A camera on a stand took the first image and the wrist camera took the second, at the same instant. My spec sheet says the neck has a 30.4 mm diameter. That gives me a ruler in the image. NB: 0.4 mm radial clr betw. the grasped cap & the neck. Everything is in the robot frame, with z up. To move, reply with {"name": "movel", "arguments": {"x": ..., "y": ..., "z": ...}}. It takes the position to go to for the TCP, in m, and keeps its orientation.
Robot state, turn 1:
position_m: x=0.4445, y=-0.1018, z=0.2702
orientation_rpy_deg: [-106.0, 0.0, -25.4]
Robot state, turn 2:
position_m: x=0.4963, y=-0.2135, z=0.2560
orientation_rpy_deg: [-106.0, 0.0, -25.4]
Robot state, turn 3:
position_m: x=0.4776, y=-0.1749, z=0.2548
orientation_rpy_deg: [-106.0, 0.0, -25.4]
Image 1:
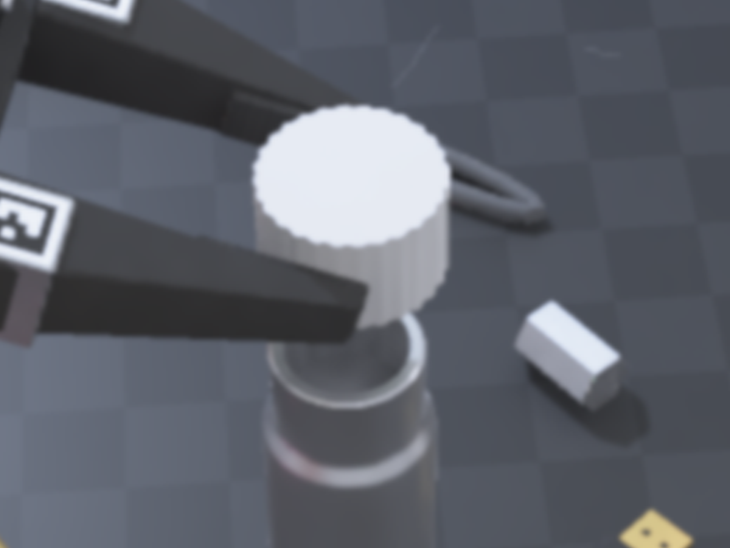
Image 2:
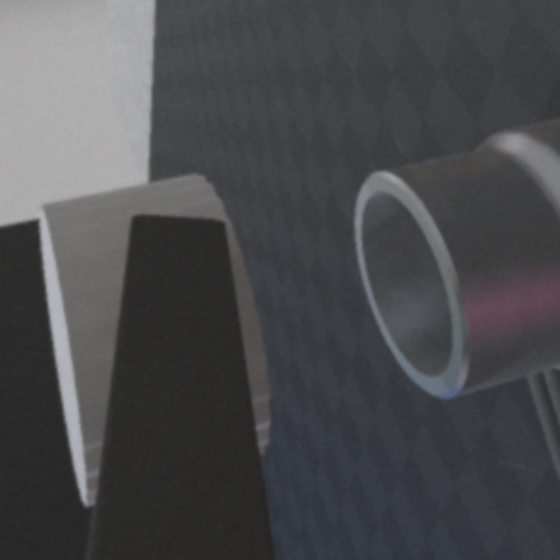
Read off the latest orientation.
[-106.0, 0.0, -25.4]

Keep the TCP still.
{"name": "movel", "arguments": {"x": 0.4776, "y": -0.1749, "z": 0.2548}}
